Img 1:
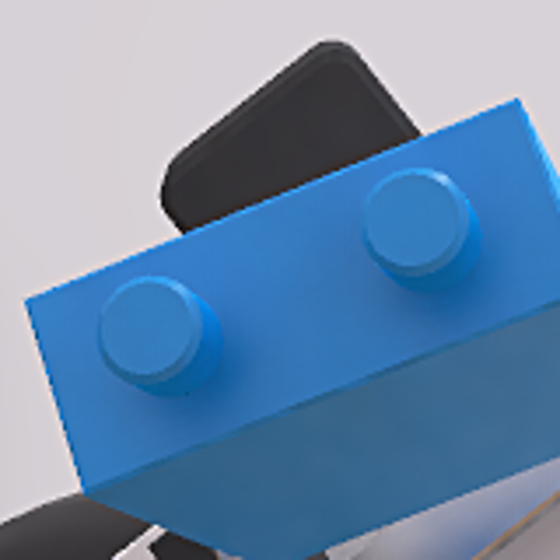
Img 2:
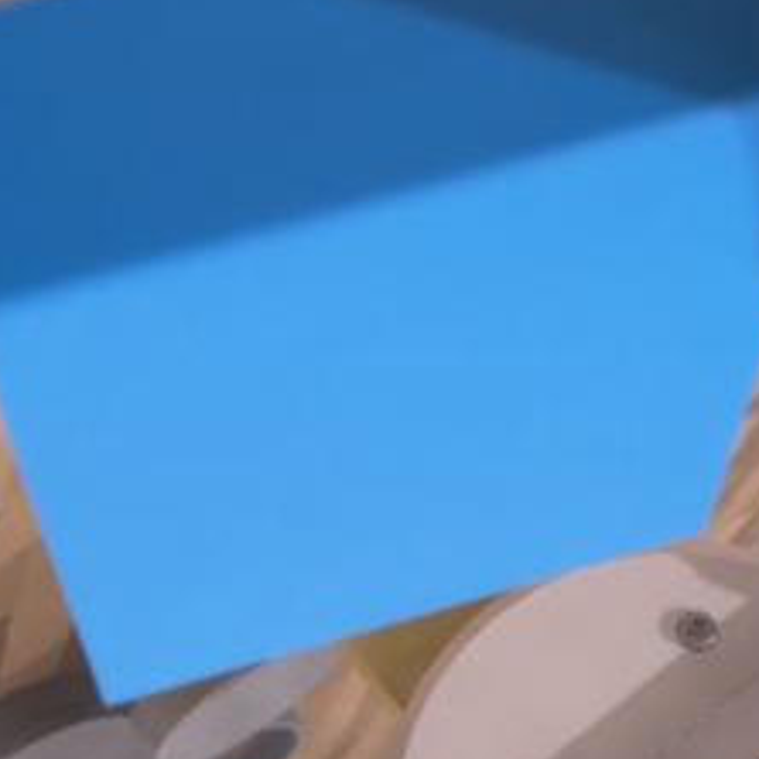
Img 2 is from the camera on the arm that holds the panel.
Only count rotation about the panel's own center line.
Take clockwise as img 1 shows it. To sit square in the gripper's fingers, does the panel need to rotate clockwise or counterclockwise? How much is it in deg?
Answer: 17 deg counterclockwise
